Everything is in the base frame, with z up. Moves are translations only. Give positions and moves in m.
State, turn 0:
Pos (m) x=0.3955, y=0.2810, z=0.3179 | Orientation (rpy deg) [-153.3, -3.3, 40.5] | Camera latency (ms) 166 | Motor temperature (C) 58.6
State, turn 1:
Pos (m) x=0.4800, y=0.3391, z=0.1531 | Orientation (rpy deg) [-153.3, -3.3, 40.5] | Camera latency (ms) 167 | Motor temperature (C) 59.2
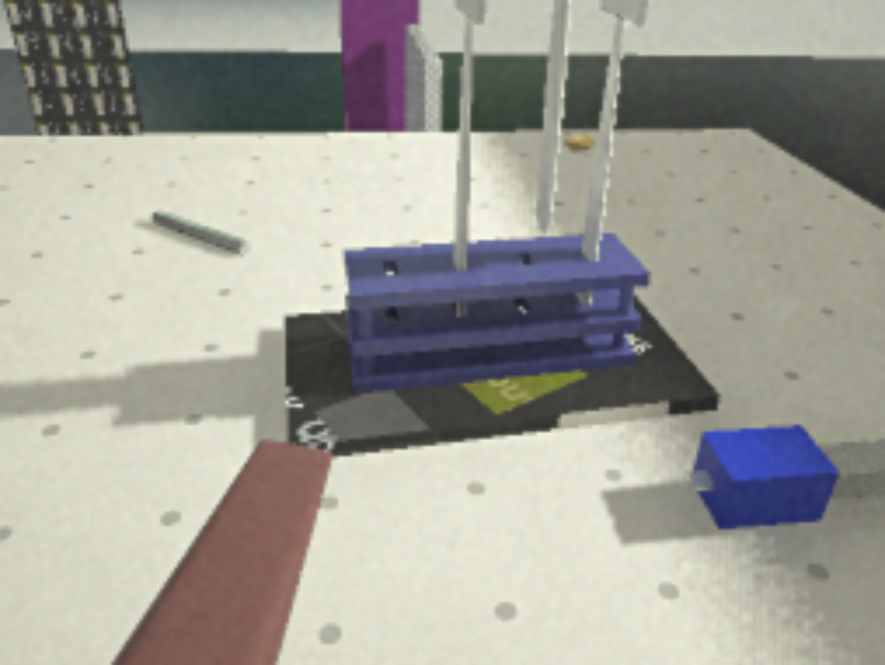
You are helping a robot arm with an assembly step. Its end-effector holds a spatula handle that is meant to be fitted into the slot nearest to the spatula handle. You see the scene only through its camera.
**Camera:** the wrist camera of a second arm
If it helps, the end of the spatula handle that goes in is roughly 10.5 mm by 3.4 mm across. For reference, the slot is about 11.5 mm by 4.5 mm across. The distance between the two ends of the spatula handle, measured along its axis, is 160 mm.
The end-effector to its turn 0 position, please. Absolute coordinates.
x=0.3955, y=0.2810, z=0.3179
